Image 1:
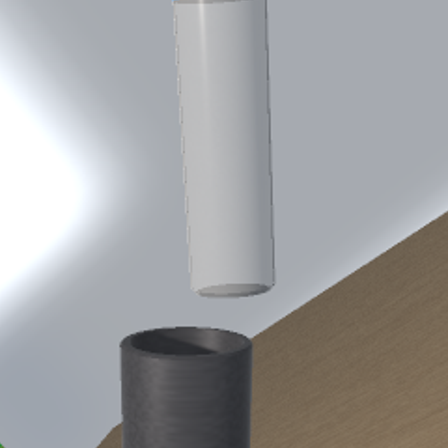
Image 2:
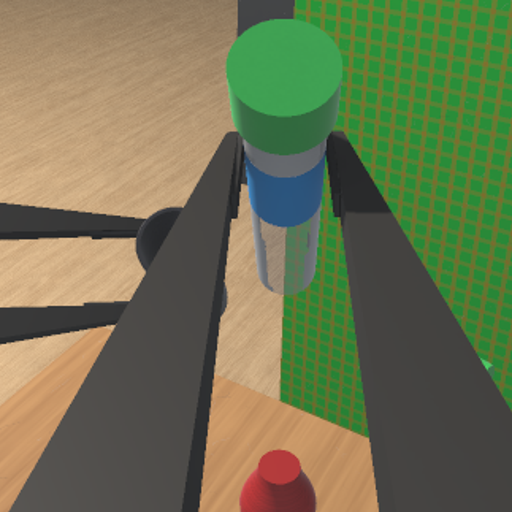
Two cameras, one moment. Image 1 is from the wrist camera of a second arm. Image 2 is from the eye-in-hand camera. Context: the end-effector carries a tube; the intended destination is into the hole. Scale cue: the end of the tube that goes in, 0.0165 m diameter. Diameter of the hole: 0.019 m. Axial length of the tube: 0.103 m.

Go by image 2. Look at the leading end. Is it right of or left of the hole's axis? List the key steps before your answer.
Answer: Leading end at (286, 267), hole at (173, 242)
Gap along the axis ≈ 2.3 mm
Pushed straight in, it lands at (286, 269)
Its miss has a component of 103.5 px right
Scale that way ≈ 3.51 px/mm
Offset = 103.5 / 3.51 = 29.5 mm
=> Right
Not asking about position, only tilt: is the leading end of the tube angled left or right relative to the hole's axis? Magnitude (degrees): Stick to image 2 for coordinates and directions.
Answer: Left, 1°
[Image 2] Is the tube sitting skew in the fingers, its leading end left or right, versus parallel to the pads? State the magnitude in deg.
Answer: 0°
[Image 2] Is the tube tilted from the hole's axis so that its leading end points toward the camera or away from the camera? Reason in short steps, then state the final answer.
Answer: If it were straight, the tube would be seen about 15° from end-on
It's seen about 19° from end-on
Its rear end leans 19 - 15 = 4° away from the camera, so its leading end points toward the camera
=> Toward
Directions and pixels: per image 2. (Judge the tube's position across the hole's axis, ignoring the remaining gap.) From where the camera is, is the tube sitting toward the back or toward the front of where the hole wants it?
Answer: front
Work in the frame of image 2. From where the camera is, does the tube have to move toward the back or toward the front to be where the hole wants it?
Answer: back
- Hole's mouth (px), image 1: (186, 341)
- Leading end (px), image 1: (233, 290)
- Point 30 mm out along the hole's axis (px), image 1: (186, 147)
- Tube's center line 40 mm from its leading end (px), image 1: (222, 67)
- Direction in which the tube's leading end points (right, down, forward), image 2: [0.00, 0.49, 0.87]
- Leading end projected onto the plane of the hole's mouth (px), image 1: (232, 302)
